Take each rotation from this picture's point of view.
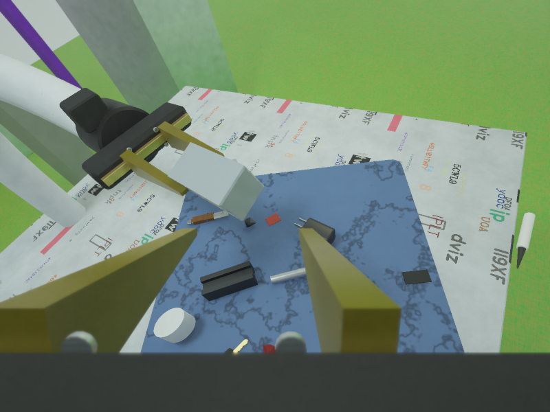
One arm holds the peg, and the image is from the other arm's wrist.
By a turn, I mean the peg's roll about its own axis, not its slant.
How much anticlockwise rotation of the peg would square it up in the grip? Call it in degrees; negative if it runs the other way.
-17

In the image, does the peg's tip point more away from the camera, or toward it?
Toward
